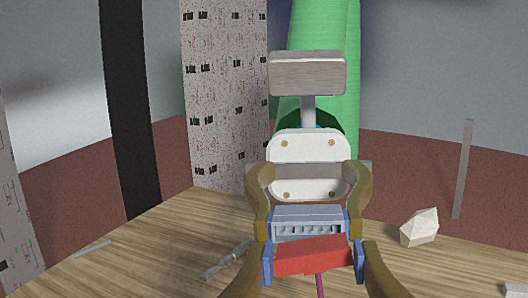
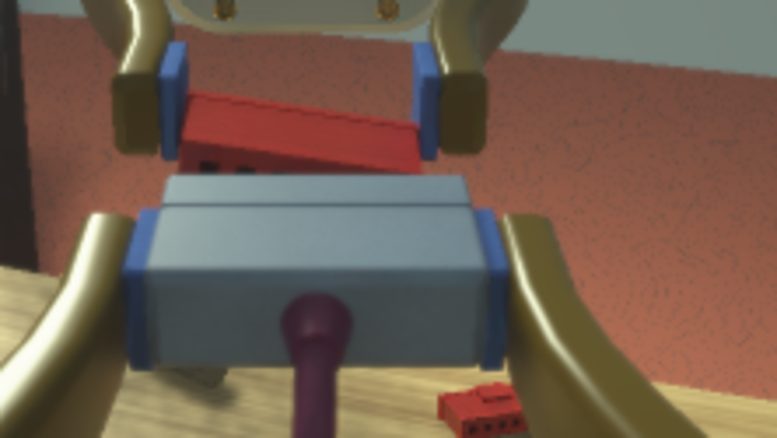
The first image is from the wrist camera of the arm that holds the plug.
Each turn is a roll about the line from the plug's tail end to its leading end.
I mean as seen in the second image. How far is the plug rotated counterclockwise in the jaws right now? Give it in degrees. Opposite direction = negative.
-9.1
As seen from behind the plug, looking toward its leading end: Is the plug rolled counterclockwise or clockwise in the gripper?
Counterclockwise
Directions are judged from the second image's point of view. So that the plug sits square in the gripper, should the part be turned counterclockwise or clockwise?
Counterclockwise
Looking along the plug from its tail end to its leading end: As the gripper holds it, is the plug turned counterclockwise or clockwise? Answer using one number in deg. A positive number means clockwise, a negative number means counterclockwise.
-9.1
